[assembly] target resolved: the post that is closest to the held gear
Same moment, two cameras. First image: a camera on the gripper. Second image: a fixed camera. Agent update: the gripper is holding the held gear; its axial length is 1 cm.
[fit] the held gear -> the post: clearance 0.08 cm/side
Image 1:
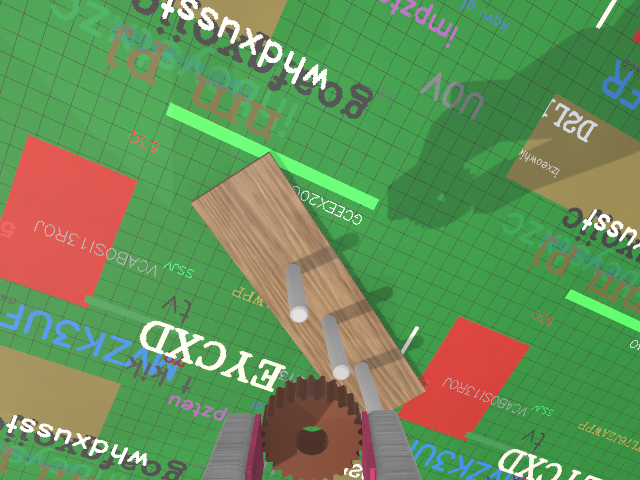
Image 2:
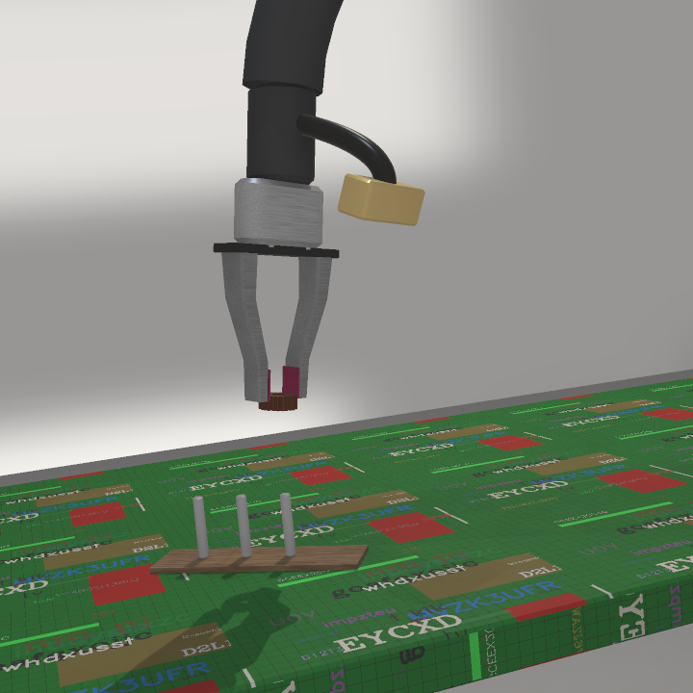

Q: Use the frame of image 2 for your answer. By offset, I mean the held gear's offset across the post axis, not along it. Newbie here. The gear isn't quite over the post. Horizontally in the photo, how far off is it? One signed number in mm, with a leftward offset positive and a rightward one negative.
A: -0.9 mm
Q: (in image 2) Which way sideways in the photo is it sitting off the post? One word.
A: right
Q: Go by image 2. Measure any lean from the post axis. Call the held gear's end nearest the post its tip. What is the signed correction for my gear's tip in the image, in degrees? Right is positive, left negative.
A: 7°
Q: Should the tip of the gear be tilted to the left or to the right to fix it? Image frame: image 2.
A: The tip should be tilted to the right.
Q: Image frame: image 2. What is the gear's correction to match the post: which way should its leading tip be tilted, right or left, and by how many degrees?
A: Right, 7 degrees
